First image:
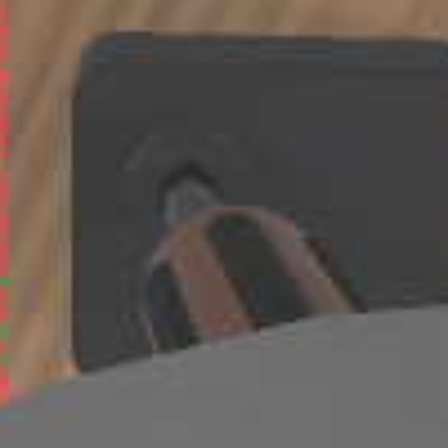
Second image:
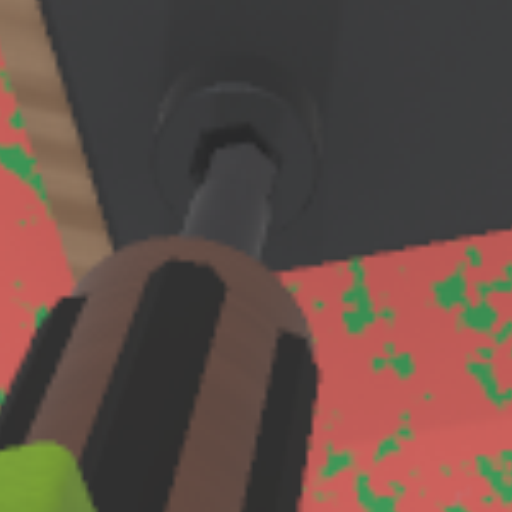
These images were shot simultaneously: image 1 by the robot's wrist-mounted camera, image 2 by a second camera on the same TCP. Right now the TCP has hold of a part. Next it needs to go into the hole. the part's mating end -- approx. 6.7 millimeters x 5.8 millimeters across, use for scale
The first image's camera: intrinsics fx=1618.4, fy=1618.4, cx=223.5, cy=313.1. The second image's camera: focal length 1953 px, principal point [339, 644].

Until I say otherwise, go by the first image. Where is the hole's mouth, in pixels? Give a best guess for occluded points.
[188, 194]

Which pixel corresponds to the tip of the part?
[188, 203]

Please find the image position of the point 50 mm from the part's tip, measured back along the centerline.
[245, 318]

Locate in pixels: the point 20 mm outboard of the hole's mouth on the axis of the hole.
[192, 237]

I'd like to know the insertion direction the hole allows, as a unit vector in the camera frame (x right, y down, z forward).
[-0.04, -0.32, 0.95]

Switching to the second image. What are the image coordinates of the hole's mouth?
[235, 167]

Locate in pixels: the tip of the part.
[241, 174]

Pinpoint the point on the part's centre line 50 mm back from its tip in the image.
[170, 411]

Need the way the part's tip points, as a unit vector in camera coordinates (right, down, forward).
[0.06, -0.53, 0.85]

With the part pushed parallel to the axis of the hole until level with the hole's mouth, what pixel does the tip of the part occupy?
[242, 165]

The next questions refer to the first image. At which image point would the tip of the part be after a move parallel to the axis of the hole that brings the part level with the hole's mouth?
[188, 199]

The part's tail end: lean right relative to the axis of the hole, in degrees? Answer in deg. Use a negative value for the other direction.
5.2

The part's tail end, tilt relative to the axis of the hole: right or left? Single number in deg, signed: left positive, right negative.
-5.2

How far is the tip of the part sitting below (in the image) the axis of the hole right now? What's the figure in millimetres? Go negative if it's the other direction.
0.7

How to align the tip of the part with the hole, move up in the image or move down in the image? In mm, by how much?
Up, 0.7 mm
